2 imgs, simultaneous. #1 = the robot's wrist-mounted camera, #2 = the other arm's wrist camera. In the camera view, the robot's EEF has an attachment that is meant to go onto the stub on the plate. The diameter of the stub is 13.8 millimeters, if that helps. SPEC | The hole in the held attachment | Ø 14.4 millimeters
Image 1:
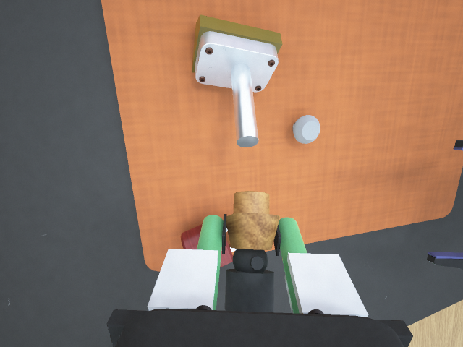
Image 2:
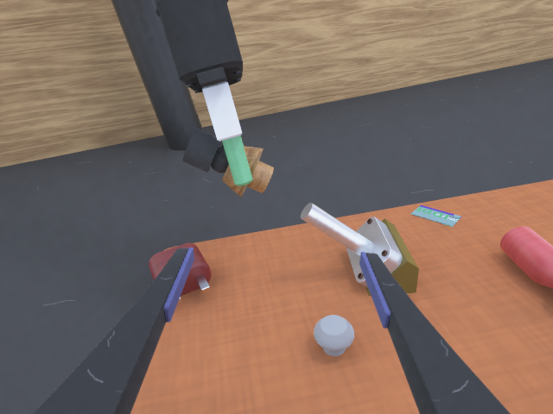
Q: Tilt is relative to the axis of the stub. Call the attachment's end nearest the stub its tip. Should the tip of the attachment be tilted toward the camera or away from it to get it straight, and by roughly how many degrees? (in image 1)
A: Away from the camera, 8°
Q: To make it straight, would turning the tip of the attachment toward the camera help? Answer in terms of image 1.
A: No
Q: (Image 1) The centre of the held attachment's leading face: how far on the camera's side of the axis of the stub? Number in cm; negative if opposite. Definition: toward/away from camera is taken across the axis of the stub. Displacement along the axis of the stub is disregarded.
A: +0.33
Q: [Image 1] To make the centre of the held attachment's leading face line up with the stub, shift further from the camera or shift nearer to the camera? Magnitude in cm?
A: 0.33 cm further
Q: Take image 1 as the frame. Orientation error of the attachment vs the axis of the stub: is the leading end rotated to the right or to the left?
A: Right
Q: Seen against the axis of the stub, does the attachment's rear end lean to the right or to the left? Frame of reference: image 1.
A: Left
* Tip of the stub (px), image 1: (247, 141)
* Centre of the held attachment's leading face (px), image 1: (251, 194)
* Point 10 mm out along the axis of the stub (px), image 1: (249, 156)
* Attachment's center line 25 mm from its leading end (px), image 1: (250, 241)
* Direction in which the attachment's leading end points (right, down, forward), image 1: [0.04, -0.96, 0.27]
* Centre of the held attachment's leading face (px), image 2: (268, 180)
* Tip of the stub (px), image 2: (306, 210)
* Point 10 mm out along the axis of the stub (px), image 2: (295, 203)
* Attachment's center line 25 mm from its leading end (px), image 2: (234, 165)
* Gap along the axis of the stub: 3.56 cm
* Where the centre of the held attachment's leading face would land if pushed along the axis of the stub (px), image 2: (308, 206)
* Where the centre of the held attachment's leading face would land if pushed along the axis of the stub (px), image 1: (246, 139)
